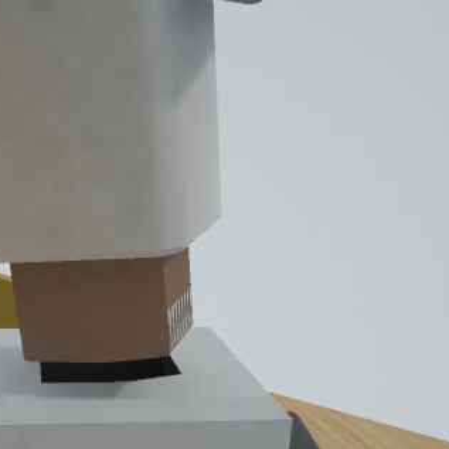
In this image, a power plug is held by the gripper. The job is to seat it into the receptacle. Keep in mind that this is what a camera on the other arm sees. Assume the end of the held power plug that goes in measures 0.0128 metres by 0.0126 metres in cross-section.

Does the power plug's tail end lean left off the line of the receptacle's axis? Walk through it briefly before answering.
Leading end at (115,340)
20 mm back along its center line: (91,109)
If it were straight, that would be at (121,108)
The difference has a component of 29.8 px left
At about 12.06 px/mm, that's 29.8 / 12.06 = 2.5 mm
Its tail end leans asin(2.5 / 20) = 7° that way, so its leading end points right
Answer: yes
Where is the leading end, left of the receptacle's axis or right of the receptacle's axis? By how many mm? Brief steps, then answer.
Leading end at (115,340), receptacle at (106,360)
Gap along the axis ≈ 3.6 mm
Pushed straight in, it lands at (114,377)
Its miss has a component of 7.7 px right
Scale that way ≈ 10.18 px/mm
Offset = 7.7 / 10.18 = 0.8 mm
Answer: right, 0.8 mm
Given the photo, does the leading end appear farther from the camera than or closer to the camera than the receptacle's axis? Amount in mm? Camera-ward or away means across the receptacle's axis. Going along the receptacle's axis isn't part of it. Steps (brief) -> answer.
Leading end at (115,340), receptacle at (106,360)
Gap along the axis ≈ 3.6 mm
Pushed straight in, it lands at (114,377)
Its miss has a component of 16.6 px closer to the camera
Scale that way ≈ 3.2 px/mm
Offset = 16.6 / 3.2 = 5.2 mm
Answer: closer, 5.2 mm
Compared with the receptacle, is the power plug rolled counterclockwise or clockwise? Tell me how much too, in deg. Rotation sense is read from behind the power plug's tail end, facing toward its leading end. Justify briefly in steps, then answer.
Across its leading end, its midline runs from (52,340) to (182,340)
Matched to the receptacle, that would run from (46,349) to (182,331)
So it's rolled about 25° clockwise
Answer: clockwise, 25 degrees
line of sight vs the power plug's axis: 73 degrees
